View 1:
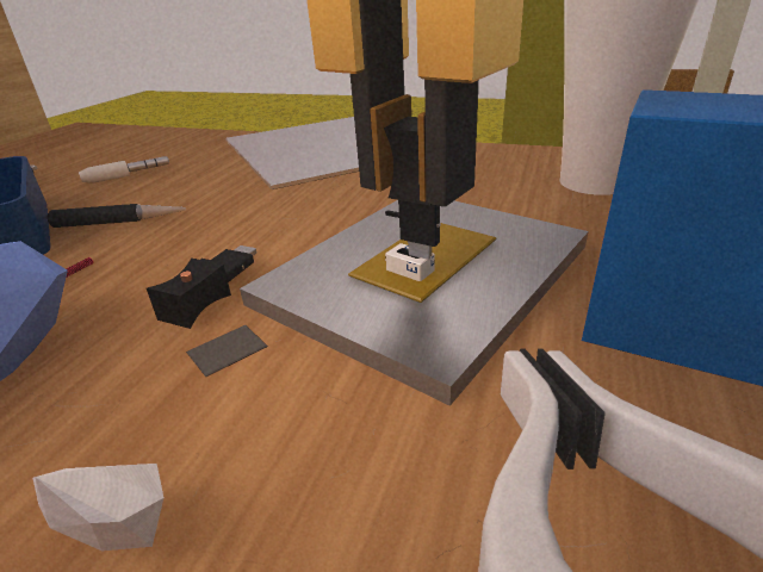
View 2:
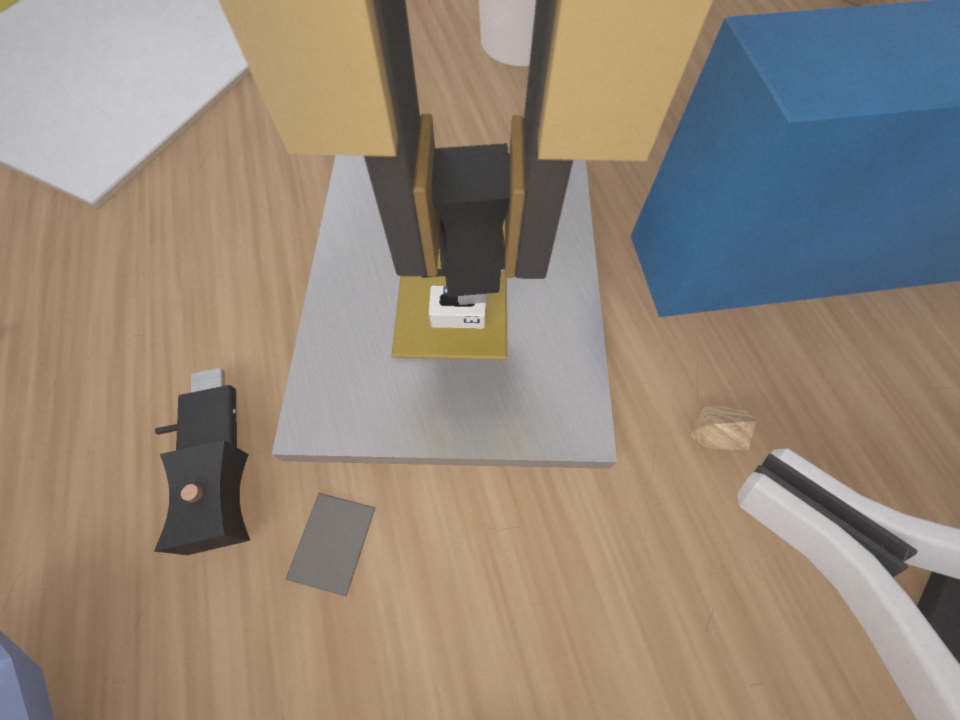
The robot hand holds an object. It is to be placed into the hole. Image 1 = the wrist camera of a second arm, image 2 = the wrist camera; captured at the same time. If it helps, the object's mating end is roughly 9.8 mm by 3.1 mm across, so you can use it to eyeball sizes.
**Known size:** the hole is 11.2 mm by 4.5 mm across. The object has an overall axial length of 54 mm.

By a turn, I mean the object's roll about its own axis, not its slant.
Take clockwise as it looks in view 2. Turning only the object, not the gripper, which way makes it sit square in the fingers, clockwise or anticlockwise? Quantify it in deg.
clockwise, 7.0°
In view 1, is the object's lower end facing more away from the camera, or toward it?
away
